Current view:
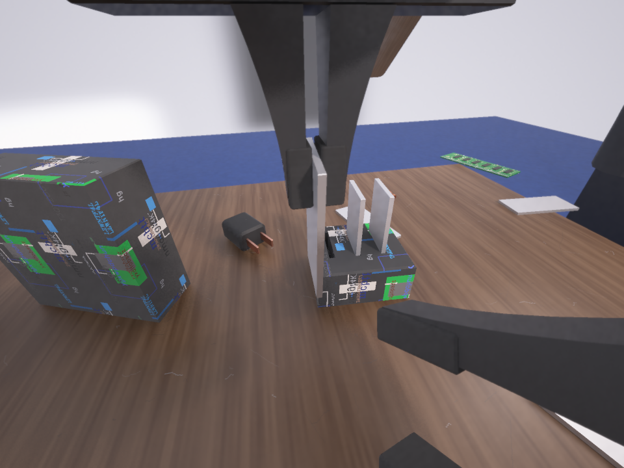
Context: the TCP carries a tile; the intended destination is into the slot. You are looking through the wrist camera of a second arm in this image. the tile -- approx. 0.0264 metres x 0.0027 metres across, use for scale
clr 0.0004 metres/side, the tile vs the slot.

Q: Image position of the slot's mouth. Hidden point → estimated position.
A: (328, 244)
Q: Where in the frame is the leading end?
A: (314, 275)
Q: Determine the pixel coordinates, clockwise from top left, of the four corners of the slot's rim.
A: (322, 233), (328, 232), (335, 257), (329, 258)
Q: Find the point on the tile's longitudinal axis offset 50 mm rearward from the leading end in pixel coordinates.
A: (314, 188)
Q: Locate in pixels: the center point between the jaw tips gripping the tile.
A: (314, 198)
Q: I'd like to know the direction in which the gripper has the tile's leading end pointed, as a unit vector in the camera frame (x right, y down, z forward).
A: [0.00, 0.74, 0.67]
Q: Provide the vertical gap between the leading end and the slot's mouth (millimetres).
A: 12 mm
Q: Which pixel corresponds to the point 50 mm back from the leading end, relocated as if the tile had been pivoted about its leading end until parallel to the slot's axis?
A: (311, 178)
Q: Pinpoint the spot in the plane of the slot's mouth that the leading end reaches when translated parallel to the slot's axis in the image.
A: (315, 292)
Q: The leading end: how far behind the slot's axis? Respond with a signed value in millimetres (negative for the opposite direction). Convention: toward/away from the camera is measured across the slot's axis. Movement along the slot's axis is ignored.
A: -41
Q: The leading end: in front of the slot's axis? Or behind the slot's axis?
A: In front
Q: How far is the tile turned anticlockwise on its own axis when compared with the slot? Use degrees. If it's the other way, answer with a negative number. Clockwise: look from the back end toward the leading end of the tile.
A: +3.0
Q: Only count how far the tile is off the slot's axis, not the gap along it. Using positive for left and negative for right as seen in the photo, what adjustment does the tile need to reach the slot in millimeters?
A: -8 mm
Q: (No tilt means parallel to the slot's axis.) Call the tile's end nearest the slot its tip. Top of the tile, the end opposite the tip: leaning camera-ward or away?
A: Camera-ward
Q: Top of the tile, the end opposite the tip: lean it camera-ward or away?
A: Away
